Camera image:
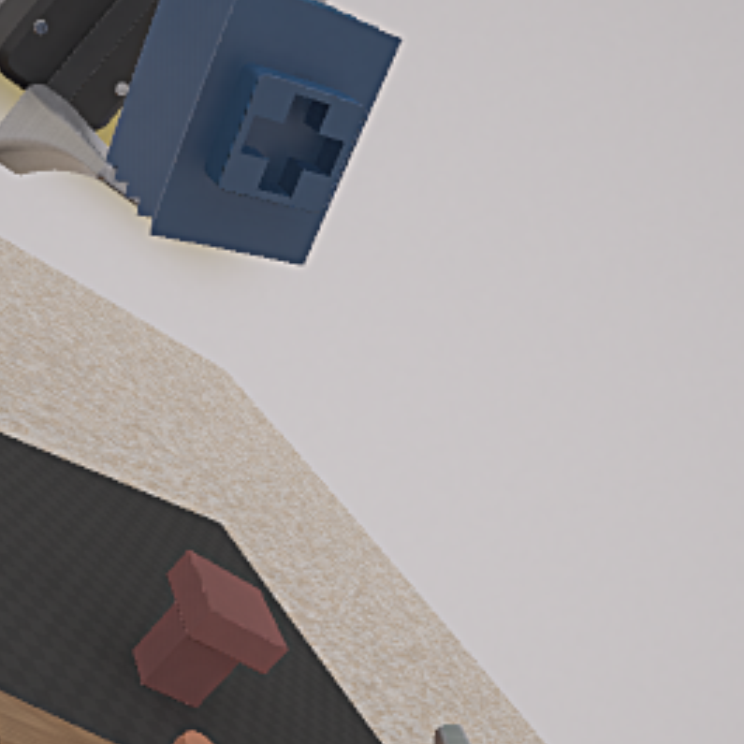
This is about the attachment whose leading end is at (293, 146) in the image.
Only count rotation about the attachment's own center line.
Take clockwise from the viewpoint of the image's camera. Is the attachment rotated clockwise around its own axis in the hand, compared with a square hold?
No

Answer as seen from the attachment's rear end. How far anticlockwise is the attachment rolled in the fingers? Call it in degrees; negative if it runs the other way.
-23

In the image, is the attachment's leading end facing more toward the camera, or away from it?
Toward

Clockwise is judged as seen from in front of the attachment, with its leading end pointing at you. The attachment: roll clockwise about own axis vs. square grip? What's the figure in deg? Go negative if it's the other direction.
-23

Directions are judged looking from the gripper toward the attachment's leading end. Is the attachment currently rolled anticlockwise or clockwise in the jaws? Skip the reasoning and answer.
Clockwise
